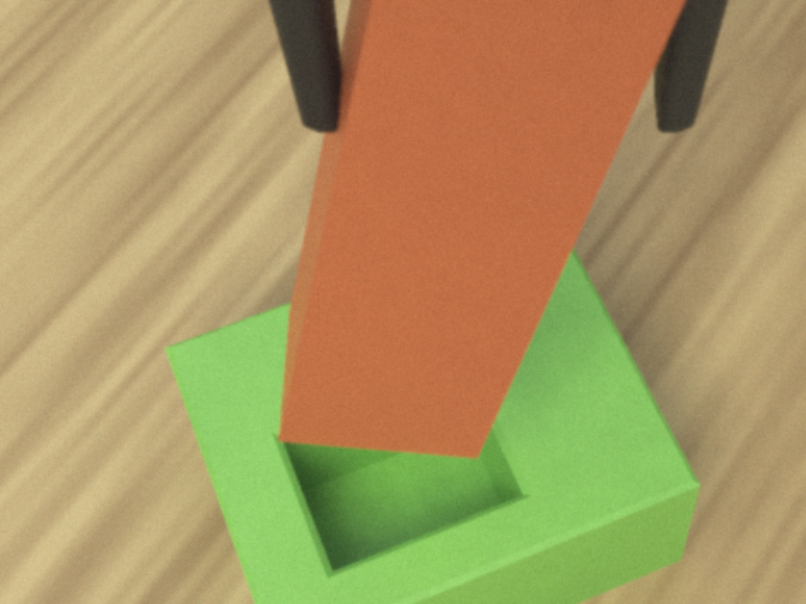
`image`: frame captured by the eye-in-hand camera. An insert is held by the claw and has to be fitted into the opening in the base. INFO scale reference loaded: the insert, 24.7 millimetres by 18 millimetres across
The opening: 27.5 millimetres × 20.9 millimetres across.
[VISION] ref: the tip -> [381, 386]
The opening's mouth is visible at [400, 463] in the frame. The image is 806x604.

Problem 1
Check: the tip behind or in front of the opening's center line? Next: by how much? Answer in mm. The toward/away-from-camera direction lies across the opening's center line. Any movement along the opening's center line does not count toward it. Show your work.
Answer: Tip at [381, 386], opening at [400, 463]
Gap along the axis ≈ 21.5 mm
Pushed straight in, it lands at [390, 457]
Its miss has a component of 7.1 px away from the viewer
Scale that way ≈ 6.73 px/mm
Offset = 7.1 / 6.73 = 1.1 mm
Answer: behind, 1.1 mm
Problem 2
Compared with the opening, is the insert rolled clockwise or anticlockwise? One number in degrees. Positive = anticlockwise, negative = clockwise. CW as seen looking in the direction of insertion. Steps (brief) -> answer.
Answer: Across its tip, its midline runs from [287, 377] to [472, 395]
Matched to the opening, that would run from [292, 411] to [465, 362]
So it's rolled about 23° clockwise
Answer: -23
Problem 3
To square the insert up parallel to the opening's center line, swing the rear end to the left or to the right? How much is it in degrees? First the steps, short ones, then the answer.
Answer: Tip at [381, 386]
50 mm back along its center line: [451, 161]
If it were straight, that would be at [351, 161]
The difference has a component of 99.7 px to the right
At about 9.92 px/mm, that's 99.7 / 9.92 = 10.1 mm
Its rear end leans asin(10.1 / 50) = 12° that way, so its tip points to the left
Answer: left, 12°
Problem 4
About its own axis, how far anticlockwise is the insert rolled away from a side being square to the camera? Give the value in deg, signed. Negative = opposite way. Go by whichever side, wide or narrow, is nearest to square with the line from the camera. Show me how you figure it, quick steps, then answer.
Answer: Across its tip, its midline runs from [287, 377] to [472, 395]
Square to the camera, that would run from [291, 359] to [470, 413]
So it's rolled about 13° anticlockwise
Answer: +13
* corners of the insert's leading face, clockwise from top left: [292, 319], [473, 336], [472, 455], [282, 439]
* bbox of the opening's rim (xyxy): [280, 365, 523, 568]
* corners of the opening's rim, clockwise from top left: [280, 435], [464, 365], [523, 491], [332, 568]
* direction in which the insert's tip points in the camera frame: [-0.20, 0.56, 0.80]
